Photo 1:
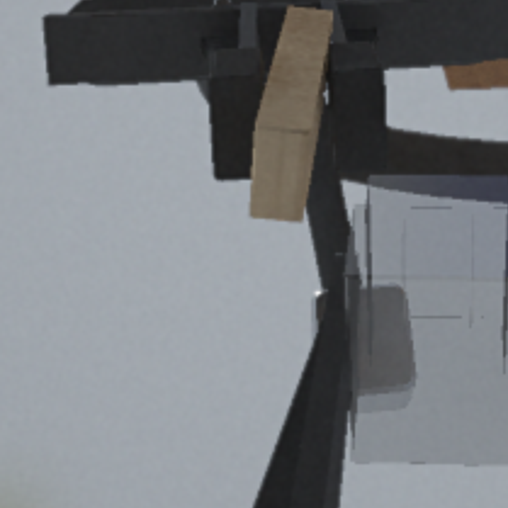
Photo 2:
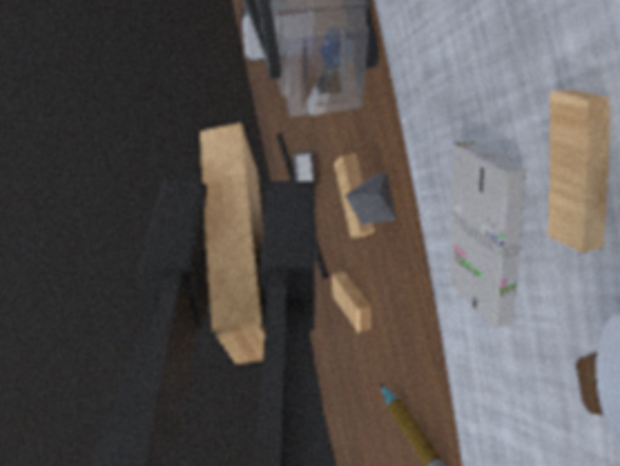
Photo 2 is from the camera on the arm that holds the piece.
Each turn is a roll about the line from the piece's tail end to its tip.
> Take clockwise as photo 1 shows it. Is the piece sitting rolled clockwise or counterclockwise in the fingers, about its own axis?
Clockwise
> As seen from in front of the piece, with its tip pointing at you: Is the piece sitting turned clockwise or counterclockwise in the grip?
Clockwise
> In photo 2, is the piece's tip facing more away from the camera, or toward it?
Away
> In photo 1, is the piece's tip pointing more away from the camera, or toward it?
Toward
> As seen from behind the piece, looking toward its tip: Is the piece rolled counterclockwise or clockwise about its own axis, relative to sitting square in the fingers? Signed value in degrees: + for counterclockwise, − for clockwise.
6
